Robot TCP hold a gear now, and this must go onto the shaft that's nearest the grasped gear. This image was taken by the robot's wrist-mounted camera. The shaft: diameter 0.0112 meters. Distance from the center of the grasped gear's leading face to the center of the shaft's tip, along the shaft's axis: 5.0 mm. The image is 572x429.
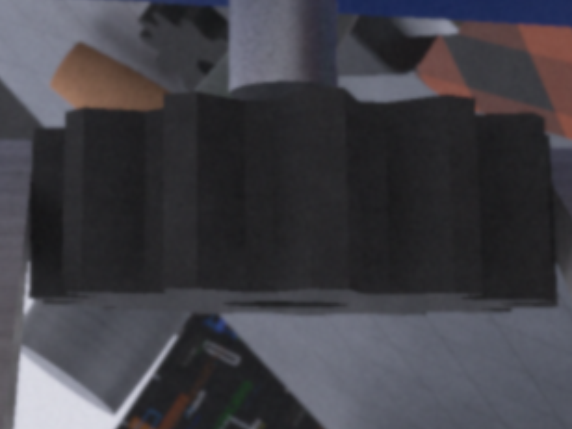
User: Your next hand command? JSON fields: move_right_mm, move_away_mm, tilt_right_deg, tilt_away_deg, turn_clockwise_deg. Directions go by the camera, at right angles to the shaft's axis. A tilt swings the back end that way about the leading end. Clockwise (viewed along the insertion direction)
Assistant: {"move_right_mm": 0.1, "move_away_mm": 0.0, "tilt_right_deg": 0, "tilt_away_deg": 0, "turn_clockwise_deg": 0}
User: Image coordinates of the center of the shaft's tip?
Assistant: [283, 92]
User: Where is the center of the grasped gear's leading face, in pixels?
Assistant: [283, 139]
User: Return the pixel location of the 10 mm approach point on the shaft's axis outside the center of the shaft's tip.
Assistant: [284, 187]
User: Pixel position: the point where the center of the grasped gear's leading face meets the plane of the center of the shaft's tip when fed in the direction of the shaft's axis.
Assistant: [283, 92]
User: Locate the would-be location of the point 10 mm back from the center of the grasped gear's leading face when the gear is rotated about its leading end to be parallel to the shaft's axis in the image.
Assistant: [284, 235]
